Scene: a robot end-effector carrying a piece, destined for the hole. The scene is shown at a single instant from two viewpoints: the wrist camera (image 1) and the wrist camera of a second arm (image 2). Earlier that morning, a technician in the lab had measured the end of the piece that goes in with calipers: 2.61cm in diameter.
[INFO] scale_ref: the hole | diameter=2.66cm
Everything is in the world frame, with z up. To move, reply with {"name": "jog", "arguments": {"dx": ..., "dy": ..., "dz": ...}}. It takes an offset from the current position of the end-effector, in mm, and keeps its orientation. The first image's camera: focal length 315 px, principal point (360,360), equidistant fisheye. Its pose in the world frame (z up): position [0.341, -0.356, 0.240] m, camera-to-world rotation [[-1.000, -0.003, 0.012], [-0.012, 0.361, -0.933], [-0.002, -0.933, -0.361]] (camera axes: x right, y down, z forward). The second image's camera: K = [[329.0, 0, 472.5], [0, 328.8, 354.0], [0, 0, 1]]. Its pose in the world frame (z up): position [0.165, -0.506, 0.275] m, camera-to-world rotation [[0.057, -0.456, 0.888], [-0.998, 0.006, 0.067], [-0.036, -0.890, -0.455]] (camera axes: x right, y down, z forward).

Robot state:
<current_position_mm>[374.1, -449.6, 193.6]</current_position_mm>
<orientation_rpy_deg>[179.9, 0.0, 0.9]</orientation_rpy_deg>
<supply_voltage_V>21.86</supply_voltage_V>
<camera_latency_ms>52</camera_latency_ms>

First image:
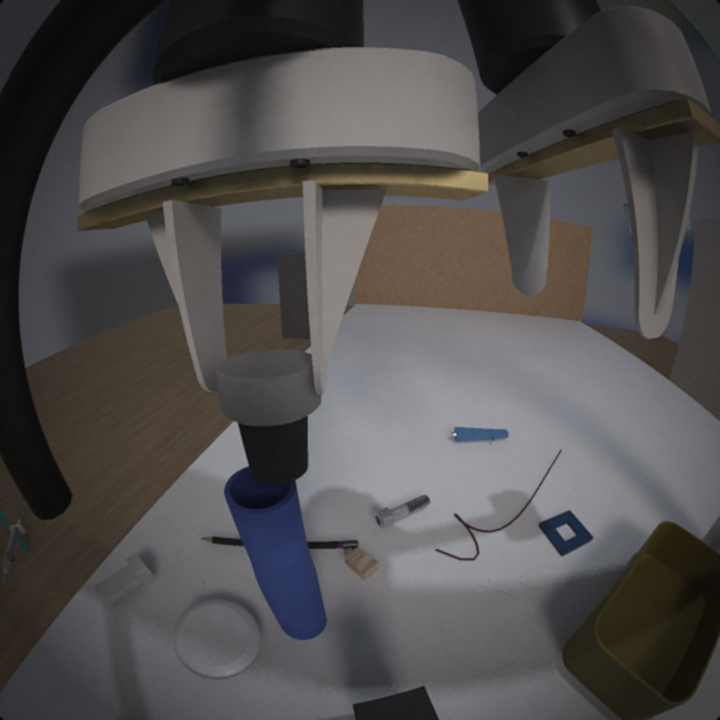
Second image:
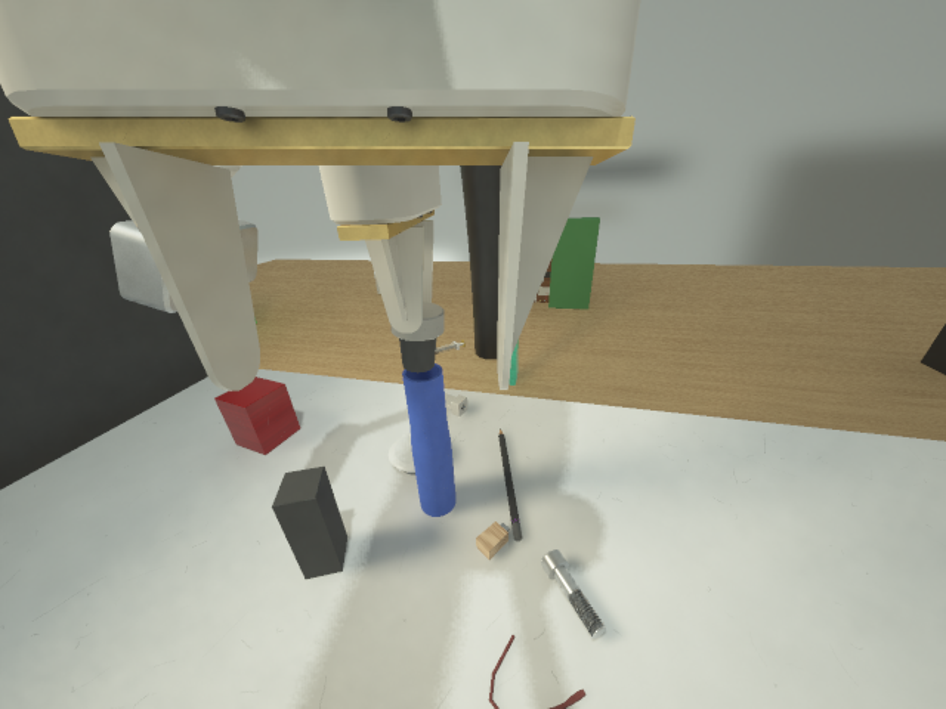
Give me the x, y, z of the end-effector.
[374.1, -449.6, 193.6]
